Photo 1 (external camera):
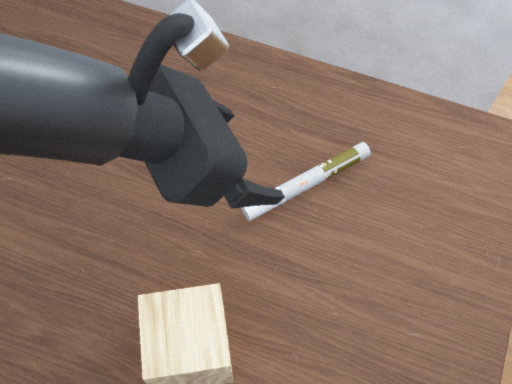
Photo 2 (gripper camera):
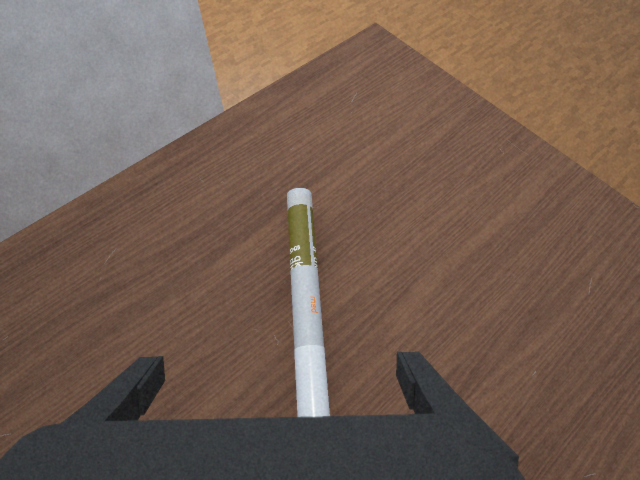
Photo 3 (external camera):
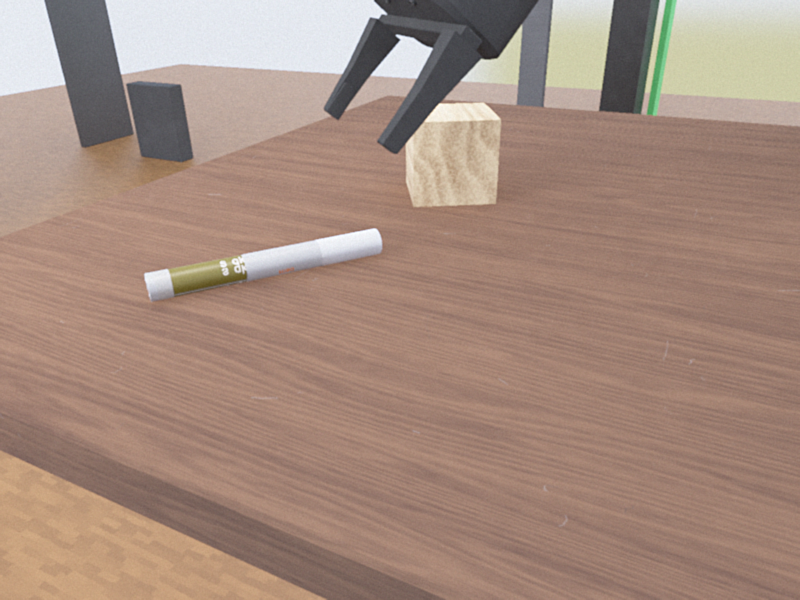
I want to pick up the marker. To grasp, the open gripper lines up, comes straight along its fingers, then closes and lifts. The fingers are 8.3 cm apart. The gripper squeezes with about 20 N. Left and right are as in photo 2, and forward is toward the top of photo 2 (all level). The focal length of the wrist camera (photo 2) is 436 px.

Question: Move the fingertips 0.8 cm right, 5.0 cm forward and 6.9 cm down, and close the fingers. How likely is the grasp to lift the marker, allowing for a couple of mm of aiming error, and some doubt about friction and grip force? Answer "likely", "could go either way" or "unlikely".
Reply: could go either way

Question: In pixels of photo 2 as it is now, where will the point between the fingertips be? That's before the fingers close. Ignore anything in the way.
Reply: (306, 301)
